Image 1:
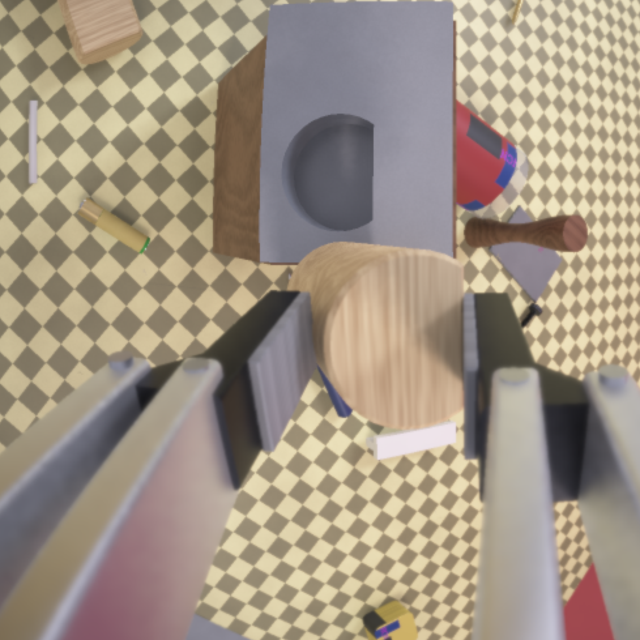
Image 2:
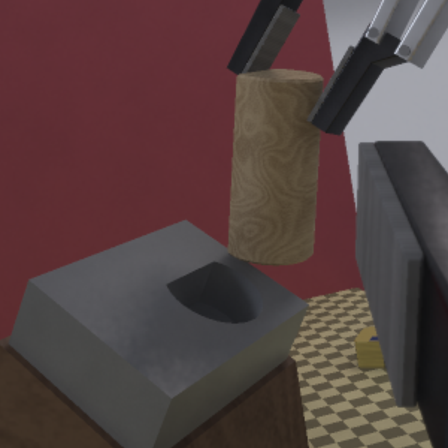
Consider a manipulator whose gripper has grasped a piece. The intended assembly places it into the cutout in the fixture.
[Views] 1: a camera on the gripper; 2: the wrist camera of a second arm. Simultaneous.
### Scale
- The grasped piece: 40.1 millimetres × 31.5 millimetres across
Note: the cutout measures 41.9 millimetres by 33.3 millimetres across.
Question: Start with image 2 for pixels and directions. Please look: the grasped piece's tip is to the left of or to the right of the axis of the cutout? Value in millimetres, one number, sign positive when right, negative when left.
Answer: 15.6
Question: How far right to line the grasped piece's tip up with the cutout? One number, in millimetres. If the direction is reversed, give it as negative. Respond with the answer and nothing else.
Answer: -15.6
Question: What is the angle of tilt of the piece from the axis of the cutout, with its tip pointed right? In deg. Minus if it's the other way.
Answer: 18
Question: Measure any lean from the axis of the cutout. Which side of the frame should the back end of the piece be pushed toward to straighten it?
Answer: Right
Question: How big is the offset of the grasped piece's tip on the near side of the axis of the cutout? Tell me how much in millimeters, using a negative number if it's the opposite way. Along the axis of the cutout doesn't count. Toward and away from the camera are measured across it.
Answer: -41.6
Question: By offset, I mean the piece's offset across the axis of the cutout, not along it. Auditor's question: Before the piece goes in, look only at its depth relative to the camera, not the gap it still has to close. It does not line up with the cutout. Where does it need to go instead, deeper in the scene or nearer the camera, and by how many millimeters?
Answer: Nearer the camera, 41.6 mm
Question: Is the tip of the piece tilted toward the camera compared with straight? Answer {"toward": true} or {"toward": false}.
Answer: {"toward": true}
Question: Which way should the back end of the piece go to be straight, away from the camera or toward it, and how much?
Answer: Toward the camera, 7 degrees.
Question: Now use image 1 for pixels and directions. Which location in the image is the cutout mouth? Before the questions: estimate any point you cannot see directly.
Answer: (338, 172)
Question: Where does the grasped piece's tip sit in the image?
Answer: (342, 299)
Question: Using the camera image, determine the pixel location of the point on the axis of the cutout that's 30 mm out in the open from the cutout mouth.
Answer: (324, 162)
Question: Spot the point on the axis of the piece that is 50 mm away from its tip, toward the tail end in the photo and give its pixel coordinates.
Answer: (380, 321)
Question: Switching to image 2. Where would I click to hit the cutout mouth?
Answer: (214, 288)
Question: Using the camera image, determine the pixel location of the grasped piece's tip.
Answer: (268, 250)
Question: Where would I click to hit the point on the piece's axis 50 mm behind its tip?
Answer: (274, 140)
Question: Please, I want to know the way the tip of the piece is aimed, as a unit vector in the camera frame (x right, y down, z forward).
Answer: [-0.05, 1.00, 0.07]
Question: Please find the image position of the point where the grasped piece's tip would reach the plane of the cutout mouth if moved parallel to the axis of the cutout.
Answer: (266, 257)
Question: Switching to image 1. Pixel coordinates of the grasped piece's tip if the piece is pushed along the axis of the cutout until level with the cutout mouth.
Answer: (344, 298)
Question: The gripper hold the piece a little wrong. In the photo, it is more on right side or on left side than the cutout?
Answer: Right side
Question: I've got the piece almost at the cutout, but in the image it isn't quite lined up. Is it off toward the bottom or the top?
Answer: bottom
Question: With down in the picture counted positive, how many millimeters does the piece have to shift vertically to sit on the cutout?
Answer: -44.4 mm
